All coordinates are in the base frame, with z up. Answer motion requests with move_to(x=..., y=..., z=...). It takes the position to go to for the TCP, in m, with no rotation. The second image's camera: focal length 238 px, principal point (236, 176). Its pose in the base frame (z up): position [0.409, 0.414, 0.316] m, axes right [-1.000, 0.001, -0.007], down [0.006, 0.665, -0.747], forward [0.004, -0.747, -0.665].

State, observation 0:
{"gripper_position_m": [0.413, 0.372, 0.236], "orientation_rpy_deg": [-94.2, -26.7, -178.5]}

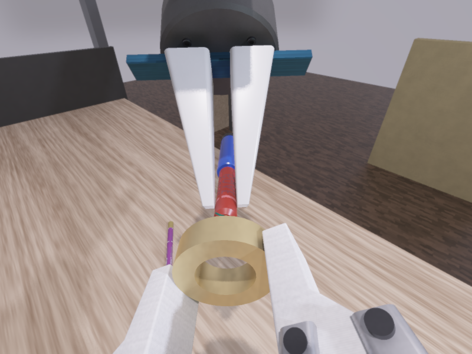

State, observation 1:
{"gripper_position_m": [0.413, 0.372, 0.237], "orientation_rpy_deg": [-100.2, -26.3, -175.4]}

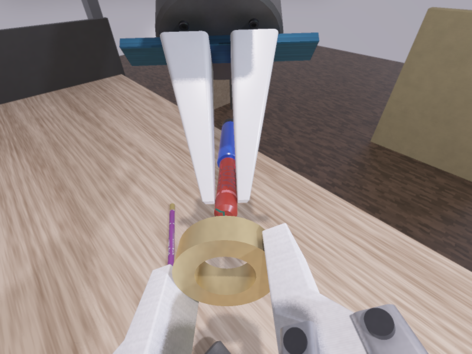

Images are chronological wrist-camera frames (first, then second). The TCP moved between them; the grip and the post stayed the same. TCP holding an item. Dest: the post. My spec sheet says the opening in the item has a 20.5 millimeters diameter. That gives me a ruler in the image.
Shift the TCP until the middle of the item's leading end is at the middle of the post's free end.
move_to(x=0.414, y=0.351, z=0.231)
